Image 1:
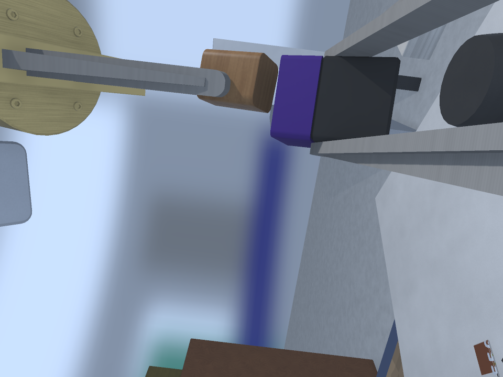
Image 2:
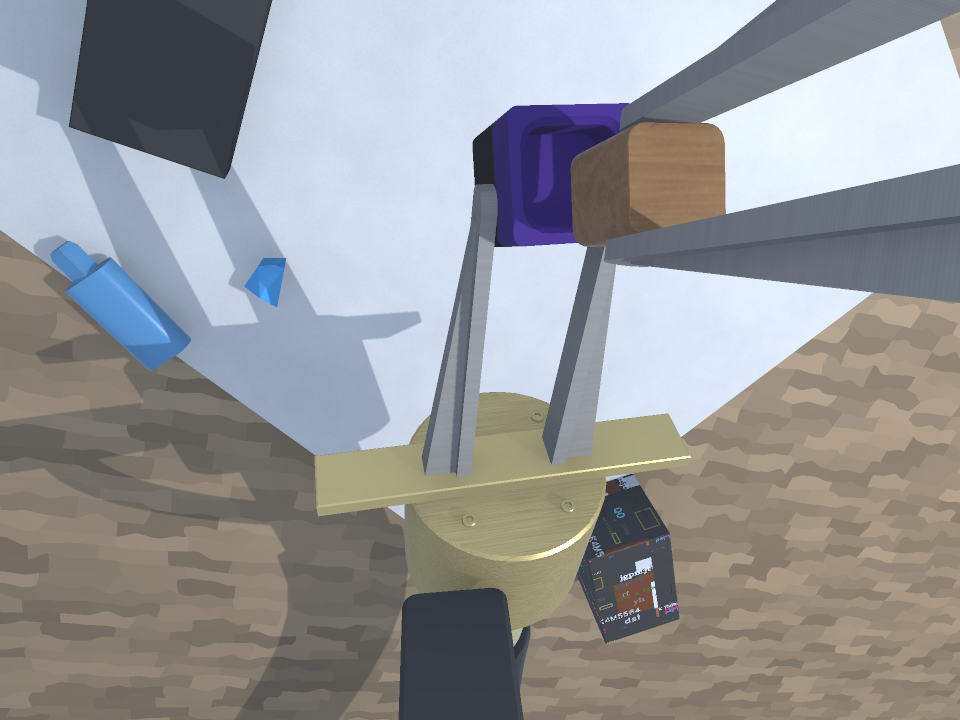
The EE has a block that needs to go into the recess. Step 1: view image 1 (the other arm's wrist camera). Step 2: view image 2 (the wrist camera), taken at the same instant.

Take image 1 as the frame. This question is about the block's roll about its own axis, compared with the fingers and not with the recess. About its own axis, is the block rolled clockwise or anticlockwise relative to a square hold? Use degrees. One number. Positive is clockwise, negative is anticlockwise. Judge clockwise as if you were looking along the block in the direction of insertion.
-9
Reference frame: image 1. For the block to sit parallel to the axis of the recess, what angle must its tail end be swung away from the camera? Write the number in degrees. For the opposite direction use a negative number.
-5
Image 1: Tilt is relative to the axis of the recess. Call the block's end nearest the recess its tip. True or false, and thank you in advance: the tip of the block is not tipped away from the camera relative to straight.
True
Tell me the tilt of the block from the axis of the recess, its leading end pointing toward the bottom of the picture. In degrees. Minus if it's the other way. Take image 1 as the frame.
3
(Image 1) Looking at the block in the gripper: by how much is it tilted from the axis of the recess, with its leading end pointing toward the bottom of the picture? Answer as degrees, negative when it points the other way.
3
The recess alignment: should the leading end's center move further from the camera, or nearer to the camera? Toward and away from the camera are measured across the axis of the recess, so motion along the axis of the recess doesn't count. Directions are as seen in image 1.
Further
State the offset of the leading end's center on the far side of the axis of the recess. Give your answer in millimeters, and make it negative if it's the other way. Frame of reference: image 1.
-4.5
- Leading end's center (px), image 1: [266, 84]
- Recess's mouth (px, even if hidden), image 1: [285, 104]
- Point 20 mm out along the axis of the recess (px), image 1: [237, 101]
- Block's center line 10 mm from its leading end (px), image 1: [242, 82]
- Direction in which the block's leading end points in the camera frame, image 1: [0.89, 0.22, -0.39]
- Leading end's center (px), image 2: [613, 199]
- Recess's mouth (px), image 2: [575, 174]
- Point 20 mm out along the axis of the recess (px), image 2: [613, 162]
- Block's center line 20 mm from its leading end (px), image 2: [666, 182]
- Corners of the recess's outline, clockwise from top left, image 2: [526, 125], [620, 122], [622, 221], [531, 227]
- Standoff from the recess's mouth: 6.8 mm
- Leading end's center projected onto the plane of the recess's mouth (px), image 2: [601, 202]
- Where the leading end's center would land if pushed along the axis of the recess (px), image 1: [283, 85]
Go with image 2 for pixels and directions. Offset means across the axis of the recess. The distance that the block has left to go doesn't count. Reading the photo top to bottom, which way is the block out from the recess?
Toward the bottom
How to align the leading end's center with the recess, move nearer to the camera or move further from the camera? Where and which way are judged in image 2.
Nearer
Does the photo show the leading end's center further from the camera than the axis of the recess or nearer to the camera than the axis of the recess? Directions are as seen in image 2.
Further
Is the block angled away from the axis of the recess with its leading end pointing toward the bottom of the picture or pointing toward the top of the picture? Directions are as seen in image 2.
Down
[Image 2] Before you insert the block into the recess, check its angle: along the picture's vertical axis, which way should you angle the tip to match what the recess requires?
Up
